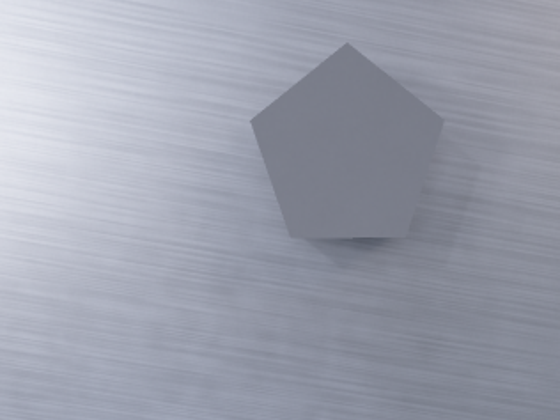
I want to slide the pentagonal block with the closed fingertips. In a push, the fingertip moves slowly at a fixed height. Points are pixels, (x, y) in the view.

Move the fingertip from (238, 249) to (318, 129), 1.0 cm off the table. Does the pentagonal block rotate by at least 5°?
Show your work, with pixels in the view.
In the view, it goes mostly up.
The center of mass is at (347, 156).
The push's line passes left of the center of mass.
Pushing up, left of the center of mass, turns it clockwise.
Answer: Yes
